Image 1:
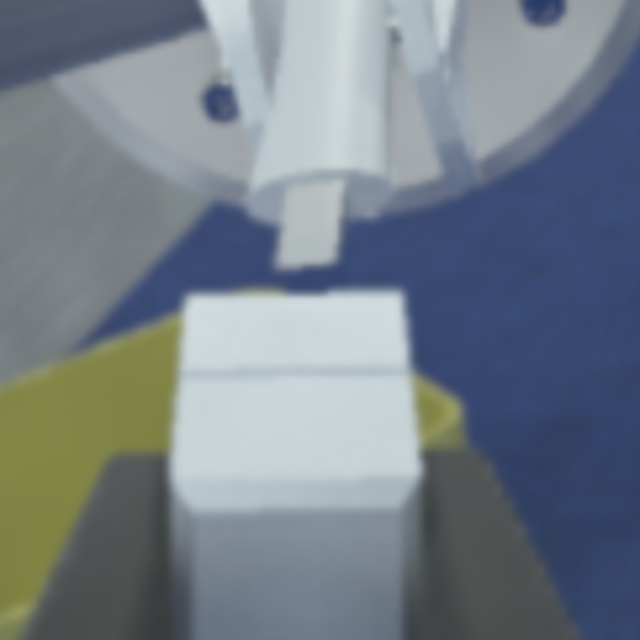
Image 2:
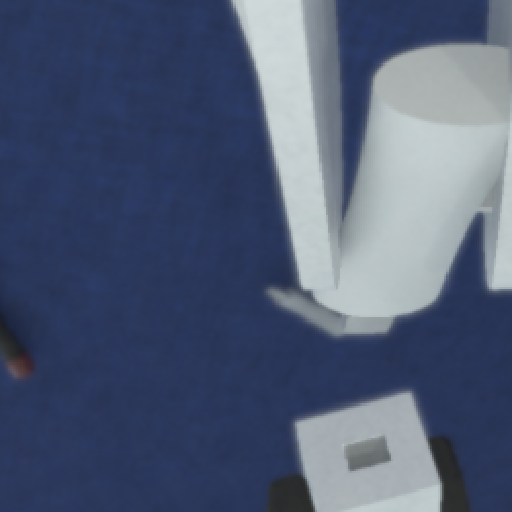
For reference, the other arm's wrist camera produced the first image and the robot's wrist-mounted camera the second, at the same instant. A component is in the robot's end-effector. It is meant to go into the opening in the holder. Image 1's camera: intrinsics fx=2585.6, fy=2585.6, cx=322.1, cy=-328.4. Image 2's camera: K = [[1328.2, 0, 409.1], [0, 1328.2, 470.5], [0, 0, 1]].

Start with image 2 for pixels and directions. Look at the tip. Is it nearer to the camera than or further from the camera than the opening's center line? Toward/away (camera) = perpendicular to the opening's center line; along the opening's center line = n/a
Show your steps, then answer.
Image 2: tip at [363, 320], opening at [367, 452]
Image 1: tip at [309, 279], opening at [295, 384]
Let g be the gap along the axis, d the offset away from image 2's camera, and s the offset to the right in image 2
s ≈ 0.5 mm
In image 2 it looks 11.8 mm out along the axis: 0.43 g + 0.91 d = 11.8
In image 1 it looks 6.8 mm out along the axis: 0.42 g - 0.89 d + 0.19 s = 6.8
Solving: g = 21.7 mm, d = 2.7 mm
Answer: further

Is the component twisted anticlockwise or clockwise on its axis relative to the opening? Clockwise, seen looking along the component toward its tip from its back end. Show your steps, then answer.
Across its tip, its midline runs from [340, 320] to [385, 319]
Matched to the opening, that would run from [341, 325] to [384, 315]
So it's rolled about 11° clockwise
Answer: clockwise

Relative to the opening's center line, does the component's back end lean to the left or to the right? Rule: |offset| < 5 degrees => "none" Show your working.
Tip at [363, 320]
30 mm back along its center line: [419, 194]
If it were straight, that would be at [347, 94]
The difference has a component of 63.7 px to the right
At about 14.74 px/mm, that's 63.7 / 14.74 = 4.3 mm
Its back end leans asin(4.3 / 30) = 8° that way, so its tip points to the left
Answer: right

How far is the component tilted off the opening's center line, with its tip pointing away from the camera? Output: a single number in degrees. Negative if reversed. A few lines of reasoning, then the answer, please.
Tip at [363, 320]
30 mm back along its center line: [419, 194]
If it were straight, that would be at [347, 94]
The difference has a component of 91.6 px nearer to the camera
At about 11.95 px/mm, that's 91.6 / 11.95 = 7.7 mm
Its back end leans asin(7.7 / 30) = 15° that way, so its tip points further from the camera
Answer: 15
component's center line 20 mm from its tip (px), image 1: [330, 107]
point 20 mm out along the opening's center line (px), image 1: [293, 254]
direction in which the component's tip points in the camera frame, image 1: [-0.07, 0.43, -0.90]
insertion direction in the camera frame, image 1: [0.01, 0.16, -0.99]
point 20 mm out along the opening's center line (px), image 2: [360, 357]
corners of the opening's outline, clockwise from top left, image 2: [342, 445], [384, 434], [391, 459], [350, 470]
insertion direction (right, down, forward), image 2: [0.00, 0.41, 0.91]
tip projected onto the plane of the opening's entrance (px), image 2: [370, 428]
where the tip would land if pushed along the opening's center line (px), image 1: [313, 424]

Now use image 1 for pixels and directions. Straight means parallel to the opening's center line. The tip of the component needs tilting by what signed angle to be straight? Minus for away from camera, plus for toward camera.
+16°

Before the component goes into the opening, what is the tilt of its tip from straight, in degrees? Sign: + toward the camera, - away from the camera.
-16°
